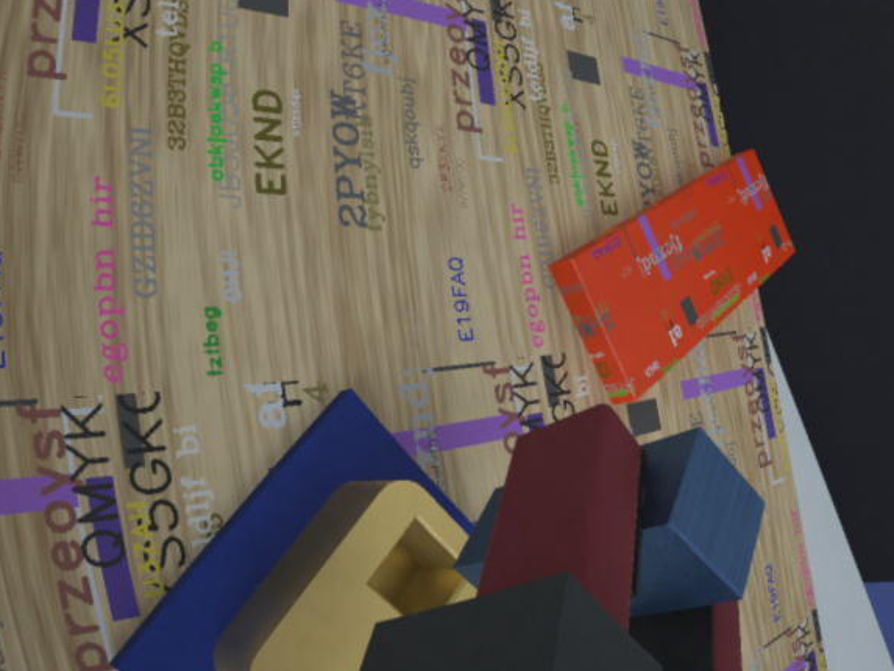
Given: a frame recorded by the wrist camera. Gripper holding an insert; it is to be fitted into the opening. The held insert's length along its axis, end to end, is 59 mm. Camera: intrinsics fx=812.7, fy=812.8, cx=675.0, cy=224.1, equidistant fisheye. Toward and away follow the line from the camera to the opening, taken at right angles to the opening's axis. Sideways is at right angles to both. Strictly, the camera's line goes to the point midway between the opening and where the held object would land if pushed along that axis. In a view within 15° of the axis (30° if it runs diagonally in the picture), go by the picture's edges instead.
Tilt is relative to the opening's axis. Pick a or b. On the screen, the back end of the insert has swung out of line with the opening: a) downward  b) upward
b
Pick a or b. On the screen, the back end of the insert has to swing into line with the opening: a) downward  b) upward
a
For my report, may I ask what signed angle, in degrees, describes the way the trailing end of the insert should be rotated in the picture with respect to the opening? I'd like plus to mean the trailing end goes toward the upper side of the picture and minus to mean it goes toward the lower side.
-10°
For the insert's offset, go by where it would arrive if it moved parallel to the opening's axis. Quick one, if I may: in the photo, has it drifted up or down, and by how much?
Up, 6.8 mm
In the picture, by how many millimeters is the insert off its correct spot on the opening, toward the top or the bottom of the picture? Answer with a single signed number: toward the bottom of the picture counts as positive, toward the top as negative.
-6.8 mm
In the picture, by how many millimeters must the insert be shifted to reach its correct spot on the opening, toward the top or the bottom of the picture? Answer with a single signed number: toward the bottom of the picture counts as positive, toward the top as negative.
+6.8 mm
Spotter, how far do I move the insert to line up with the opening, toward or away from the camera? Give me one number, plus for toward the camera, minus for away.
-12.4 mm
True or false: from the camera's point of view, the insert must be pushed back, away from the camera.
True
